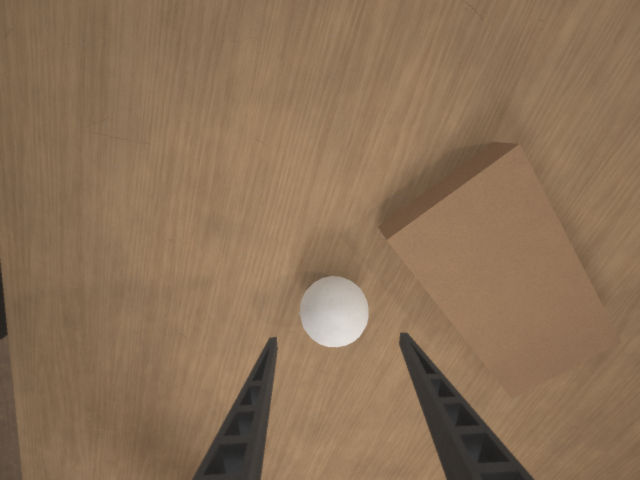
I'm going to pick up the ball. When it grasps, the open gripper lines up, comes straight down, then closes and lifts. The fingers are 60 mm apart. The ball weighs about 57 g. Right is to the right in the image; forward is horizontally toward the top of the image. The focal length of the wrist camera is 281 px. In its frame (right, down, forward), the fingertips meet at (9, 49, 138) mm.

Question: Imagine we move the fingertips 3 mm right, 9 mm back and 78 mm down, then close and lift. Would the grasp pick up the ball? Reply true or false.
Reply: false

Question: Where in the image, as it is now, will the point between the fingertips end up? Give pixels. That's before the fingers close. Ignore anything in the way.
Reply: (333, 278)

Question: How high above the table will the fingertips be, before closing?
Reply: 36 mm
